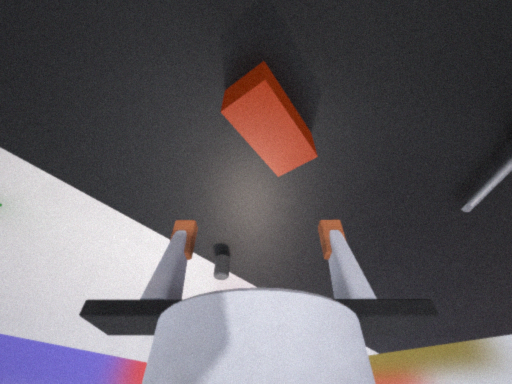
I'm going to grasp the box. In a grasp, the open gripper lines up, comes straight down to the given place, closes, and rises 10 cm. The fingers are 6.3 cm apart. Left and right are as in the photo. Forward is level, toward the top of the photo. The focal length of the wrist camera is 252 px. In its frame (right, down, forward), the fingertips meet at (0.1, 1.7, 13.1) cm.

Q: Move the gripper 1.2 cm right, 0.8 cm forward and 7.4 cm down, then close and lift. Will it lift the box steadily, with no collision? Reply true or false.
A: true
